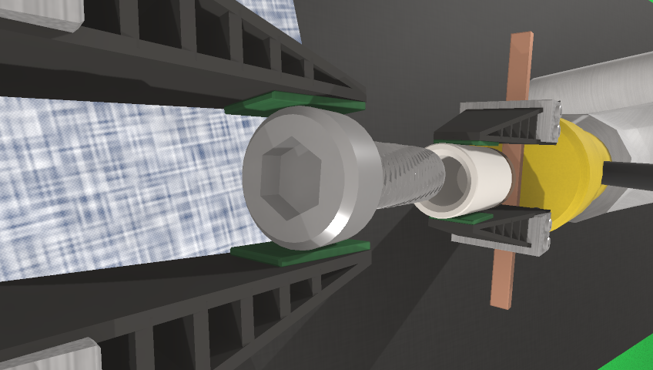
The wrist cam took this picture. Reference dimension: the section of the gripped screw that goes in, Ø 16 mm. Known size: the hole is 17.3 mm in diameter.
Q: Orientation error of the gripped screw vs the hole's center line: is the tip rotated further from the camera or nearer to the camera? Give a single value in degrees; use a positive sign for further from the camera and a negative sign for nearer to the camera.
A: 6
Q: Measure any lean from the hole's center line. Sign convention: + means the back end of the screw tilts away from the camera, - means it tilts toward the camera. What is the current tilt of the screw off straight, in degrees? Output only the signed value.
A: -6
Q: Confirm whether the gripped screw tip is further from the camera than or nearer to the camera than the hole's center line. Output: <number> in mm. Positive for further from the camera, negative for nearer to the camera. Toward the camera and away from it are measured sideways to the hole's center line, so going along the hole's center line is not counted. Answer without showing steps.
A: -3.6
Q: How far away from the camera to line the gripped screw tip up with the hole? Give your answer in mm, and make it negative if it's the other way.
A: 3.6
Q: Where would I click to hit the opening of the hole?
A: (439, 180)
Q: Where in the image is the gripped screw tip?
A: (419, 174)
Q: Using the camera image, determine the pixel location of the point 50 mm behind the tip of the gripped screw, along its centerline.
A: (327, 177)
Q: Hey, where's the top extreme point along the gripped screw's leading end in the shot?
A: (418, 149)
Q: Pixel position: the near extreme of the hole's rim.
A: (465, 179)
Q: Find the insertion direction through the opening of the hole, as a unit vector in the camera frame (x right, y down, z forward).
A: [0.63, -0.04, 0.77]
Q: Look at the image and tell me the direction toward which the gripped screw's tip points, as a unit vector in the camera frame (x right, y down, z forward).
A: [0.54, -0.04, 0.84]
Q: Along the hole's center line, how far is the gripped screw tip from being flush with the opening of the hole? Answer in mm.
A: 21.6 mm
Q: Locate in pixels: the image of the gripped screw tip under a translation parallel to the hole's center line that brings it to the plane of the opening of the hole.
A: (449, 173)
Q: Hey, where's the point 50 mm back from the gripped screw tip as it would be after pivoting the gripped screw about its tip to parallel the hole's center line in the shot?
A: (305, 178)
